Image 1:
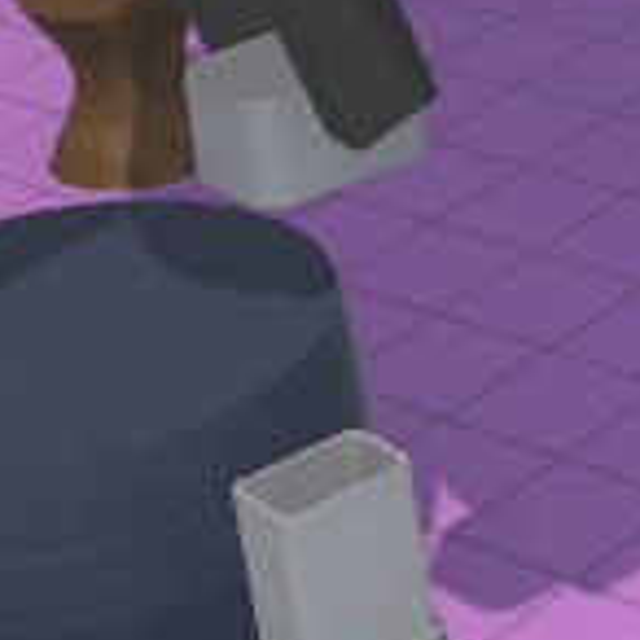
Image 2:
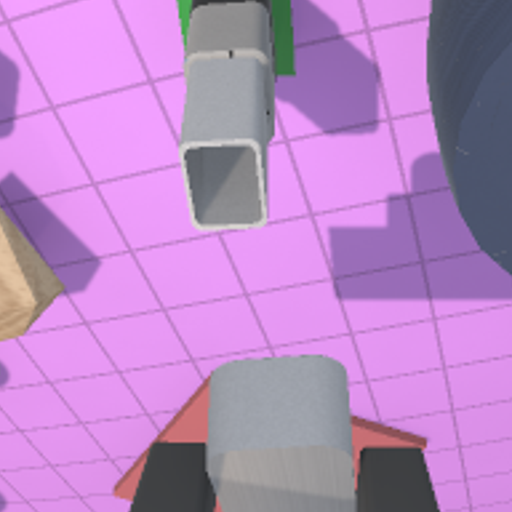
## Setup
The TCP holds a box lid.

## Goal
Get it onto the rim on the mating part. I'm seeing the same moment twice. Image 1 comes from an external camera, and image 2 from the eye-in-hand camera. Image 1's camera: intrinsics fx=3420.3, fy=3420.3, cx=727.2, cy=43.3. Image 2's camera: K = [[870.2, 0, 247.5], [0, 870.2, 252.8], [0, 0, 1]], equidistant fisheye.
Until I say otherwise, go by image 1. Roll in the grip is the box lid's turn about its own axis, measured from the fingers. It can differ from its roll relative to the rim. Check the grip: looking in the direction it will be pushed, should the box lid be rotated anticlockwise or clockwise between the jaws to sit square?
It should be rotated clockwise between the jaws.
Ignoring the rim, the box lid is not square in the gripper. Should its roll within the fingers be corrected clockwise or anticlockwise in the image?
Clockwise
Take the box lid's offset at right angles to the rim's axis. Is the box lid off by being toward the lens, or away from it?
Away from the lens, 12.1 mm.
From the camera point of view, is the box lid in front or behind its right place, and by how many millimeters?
Behind, 12.1 mm
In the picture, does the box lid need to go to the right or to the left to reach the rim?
It needs to go to the left.
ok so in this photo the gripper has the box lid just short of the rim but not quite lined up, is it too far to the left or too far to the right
too far to the right
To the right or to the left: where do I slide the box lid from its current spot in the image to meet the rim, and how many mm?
To the left, 5.0 mm
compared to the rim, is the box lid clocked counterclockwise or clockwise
counterclockwise
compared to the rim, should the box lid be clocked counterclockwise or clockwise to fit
clockwise
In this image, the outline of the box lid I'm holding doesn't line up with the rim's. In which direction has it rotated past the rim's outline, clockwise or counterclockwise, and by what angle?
Counterclockwise, 3°.
